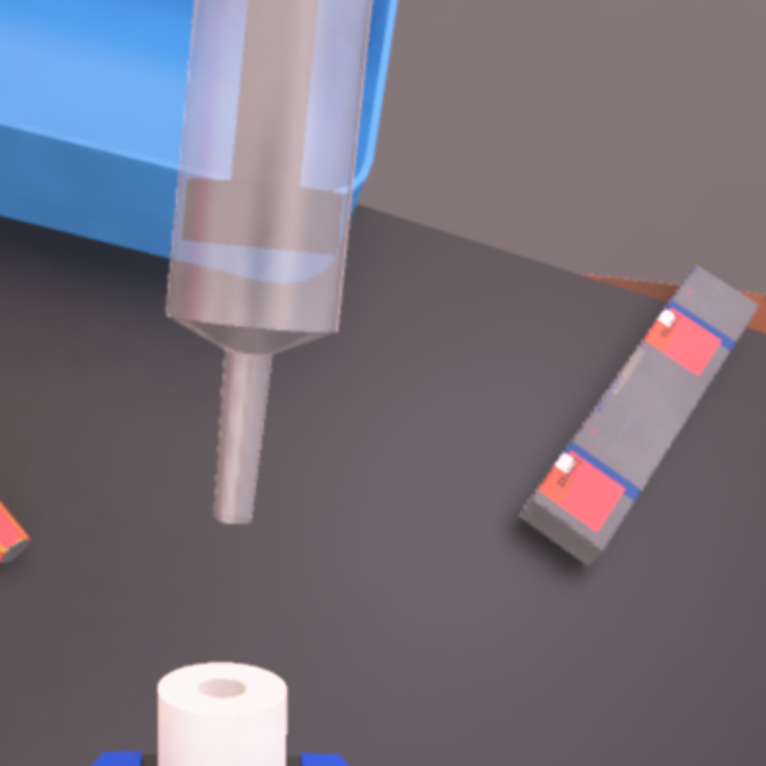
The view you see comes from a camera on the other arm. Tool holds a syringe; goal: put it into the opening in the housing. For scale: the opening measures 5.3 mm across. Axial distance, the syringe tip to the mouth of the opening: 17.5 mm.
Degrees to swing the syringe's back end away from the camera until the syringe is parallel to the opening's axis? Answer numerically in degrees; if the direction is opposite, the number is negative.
-3
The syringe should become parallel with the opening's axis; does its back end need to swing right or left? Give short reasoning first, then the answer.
Tip at (232, 519)
30 mm back along its center line: (260, 227)
If it were straight, that would be at (235, 226)
The difference has a component of 26.0 px right
At about 9.98 px/mm, that's 26.0 / 9.98 = 2.6 mm
Its back end leans asin(2.6 / 30) = 5° that way, so its tip points left
So: Left
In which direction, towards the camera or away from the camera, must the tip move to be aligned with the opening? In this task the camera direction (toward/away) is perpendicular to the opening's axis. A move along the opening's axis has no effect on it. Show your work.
Tip at (232, 519), opening at (222, 687)
Gap along the axis ≈ 17.5 mm
Pushed straight in, it lands at (230, 682)
Its miss has a component of 6.0 px away from the camera
Scale that way ≈ 3.84 px/mm
Offset = 6.0 / 3.84 = 1.6 mm
So: Towards
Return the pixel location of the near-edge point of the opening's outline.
(222, 698)
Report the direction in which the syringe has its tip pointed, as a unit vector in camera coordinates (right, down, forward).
[-0.09, 0.99, 0.09]
